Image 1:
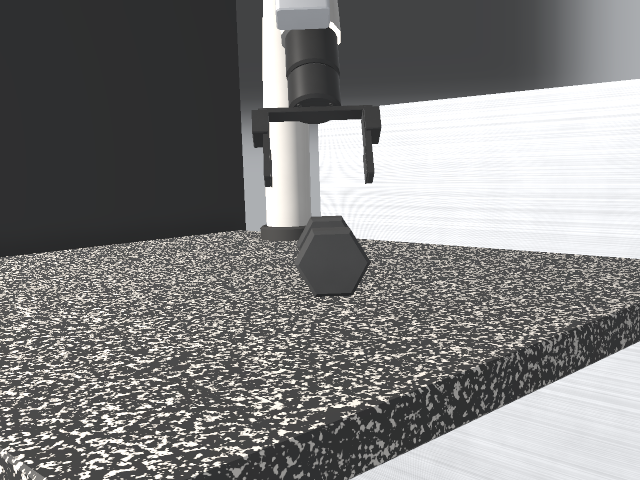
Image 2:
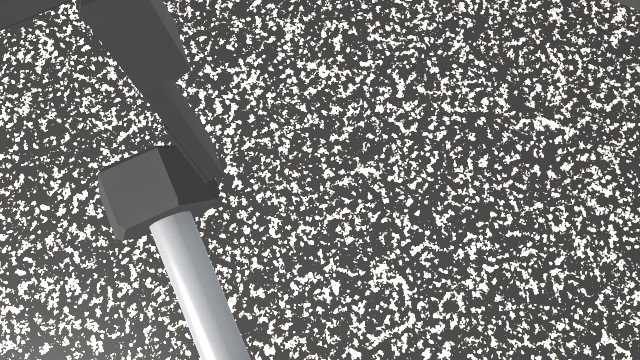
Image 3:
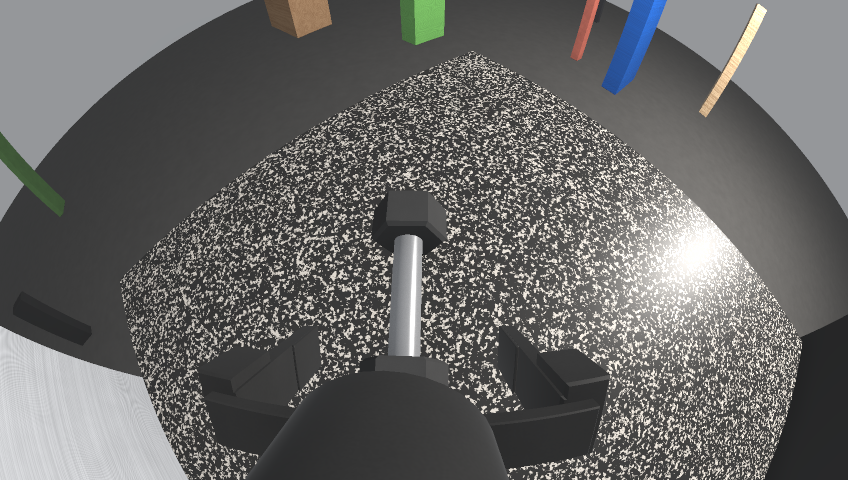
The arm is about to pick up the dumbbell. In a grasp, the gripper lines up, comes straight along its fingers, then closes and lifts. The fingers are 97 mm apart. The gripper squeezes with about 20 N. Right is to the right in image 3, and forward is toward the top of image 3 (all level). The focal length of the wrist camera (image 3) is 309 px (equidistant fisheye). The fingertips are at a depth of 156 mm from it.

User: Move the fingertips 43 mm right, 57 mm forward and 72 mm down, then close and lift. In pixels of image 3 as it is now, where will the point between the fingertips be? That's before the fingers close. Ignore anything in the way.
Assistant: (467, 291)

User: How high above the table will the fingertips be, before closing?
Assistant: 24 mm

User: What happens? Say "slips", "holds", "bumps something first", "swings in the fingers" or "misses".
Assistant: bumps something first

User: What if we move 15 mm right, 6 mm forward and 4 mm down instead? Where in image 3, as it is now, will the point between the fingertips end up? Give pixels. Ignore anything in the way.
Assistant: (435, 339)

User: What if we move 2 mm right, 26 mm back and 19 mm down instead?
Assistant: (413, 396)

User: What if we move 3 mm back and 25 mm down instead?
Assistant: (409, 359)

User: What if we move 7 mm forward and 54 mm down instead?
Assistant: (412, 350)
